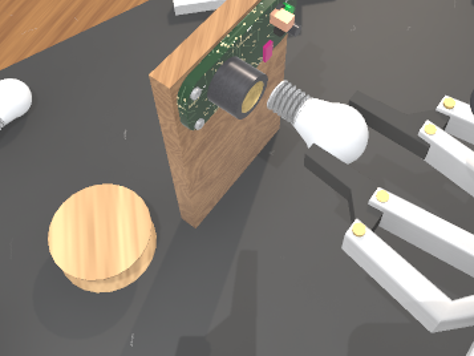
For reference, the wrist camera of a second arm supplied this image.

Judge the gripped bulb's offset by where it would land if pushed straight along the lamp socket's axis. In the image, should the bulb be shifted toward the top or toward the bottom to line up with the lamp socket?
Toward the bottom
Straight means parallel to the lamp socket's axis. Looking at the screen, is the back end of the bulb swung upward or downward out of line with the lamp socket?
downward
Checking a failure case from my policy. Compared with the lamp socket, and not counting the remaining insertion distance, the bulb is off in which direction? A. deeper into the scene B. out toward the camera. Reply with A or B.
B
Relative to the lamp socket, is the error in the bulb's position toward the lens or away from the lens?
Toward the lens
